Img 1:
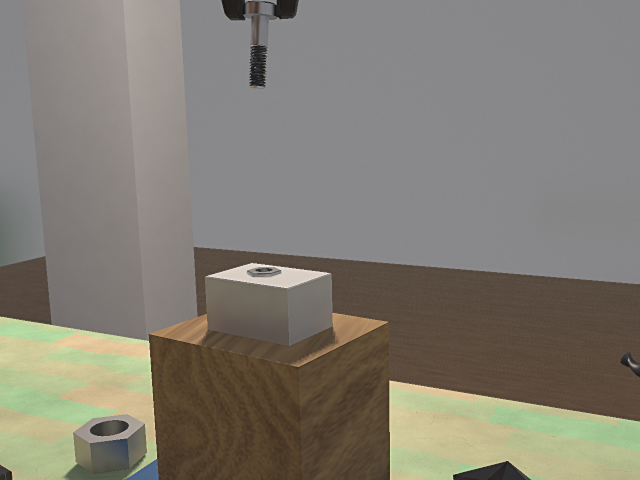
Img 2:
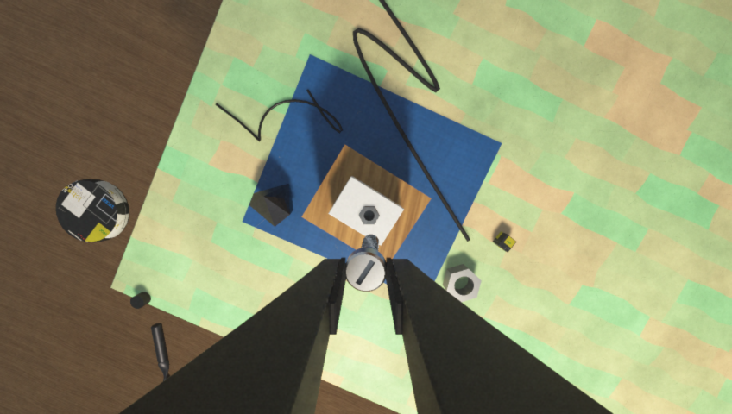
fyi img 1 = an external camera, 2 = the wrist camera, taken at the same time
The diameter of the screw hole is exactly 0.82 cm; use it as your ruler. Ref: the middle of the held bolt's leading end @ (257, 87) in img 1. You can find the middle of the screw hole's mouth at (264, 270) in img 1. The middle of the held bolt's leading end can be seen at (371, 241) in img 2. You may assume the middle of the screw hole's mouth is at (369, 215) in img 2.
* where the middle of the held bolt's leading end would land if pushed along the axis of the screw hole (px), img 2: (369, 217)

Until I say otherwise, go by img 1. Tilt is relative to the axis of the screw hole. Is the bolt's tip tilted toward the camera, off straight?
Yes.

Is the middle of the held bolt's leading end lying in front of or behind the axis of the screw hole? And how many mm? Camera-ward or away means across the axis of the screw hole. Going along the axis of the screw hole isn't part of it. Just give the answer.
1.1 mm behind
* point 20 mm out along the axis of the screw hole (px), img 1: (262, 227)
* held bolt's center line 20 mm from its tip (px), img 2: (368, 256)
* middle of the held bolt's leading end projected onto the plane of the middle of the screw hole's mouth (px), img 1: (264, 269)

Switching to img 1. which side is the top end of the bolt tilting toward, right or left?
right

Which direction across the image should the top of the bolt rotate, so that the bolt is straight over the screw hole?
Left
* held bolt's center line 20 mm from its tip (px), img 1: (259, 41)
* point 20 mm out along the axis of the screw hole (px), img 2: (369, 219)

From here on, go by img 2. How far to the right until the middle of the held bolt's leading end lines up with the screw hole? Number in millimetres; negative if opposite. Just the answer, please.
0.0
